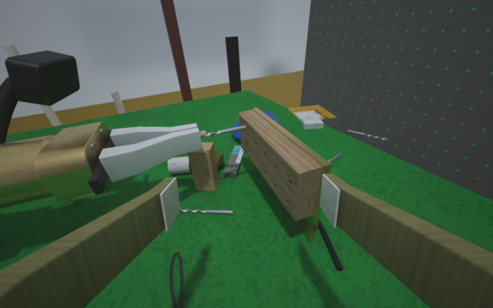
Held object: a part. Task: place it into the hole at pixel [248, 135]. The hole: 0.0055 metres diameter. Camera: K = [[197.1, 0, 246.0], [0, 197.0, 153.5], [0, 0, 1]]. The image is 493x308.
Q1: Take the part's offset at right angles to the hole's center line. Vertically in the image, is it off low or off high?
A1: High
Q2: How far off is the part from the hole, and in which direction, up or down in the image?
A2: 10 mm up
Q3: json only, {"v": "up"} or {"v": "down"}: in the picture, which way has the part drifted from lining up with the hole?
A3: {"v": "up"}
